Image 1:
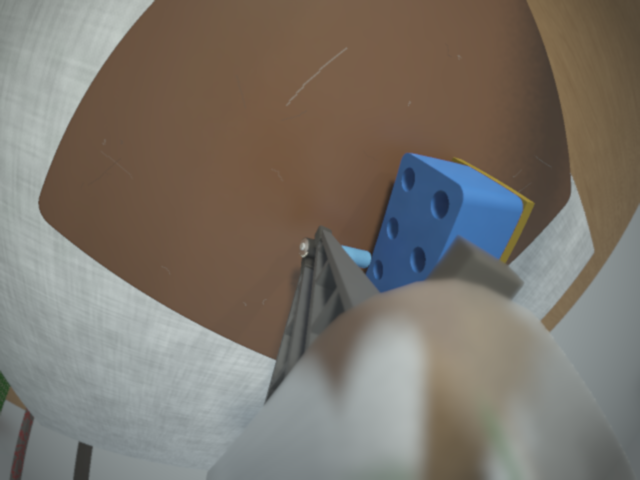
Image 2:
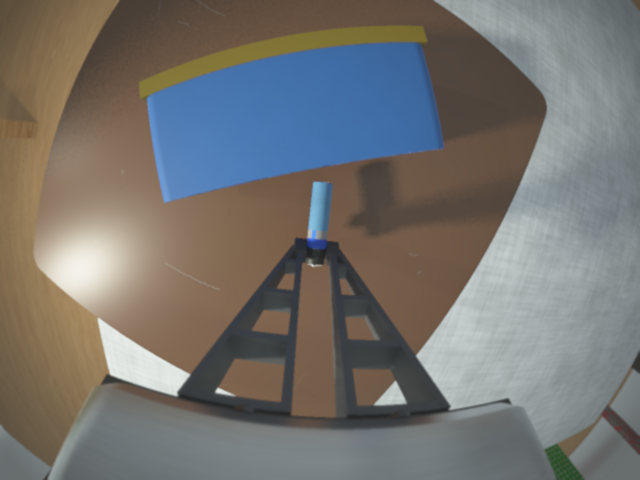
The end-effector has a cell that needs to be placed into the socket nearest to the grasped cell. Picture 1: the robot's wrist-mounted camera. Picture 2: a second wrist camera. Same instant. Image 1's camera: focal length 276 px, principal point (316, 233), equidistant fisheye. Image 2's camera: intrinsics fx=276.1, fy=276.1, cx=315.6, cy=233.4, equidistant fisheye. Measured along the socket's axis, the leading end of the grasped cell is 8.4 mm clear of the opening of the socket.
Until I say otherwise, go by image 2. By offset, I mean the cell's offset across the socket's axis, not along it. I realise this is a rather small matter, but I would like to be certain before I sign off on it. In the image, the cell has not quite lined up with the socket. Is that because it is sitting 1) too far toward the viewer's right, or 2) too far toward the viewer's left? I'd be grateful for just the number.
2
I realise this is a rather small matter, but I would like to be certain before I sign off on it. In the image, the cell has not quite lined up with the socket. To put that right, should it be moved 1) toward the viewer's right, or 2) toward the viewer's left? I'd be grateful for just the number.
1
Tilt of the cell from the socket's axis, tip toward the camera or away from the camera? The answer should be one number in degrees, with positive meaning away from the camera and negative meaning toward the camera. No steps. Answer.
10
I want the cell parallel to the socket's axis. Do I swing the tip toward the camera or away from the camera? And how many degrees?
Toward, 10°
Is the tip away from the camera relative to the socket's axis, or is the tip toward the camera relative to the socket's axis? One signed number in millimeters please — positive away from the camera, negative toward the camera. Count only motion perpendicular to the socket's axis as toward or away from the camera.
4.4
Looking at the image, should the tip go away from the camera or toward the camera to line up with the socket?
Toward
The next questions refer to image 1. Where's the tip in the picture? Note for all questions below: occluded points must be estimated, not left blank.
(365, 259)
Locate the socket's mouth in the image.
(378, 269)
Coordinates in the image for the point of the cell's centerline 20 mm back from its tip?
(339, 254)
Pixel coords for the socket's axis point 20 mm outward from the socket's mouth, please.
(348, 270)
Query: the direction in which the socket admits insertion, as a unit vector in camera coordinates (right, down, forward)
[0.97, 0.03, 0.26]
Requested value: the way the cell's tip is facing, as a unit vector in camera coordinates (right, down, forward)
[0.84, 0.20, 0.51]
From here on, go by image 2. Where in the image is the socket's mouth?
(329, 165)
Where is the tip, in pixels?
(323, 182)
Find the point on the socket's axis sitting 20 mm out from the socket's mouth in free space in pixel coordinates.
(336, 203)
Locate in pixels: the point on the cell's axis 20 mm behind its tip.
(319, 219)
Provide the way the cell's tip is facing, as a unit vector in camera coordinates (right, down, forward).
[0.10, -0.99, -0.08]
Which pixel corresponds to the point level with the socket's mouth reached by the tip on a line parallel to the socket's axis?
(320, 167)
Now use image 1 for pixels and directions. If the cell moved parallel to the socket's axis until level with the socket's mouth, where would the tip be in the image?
(377, 259)
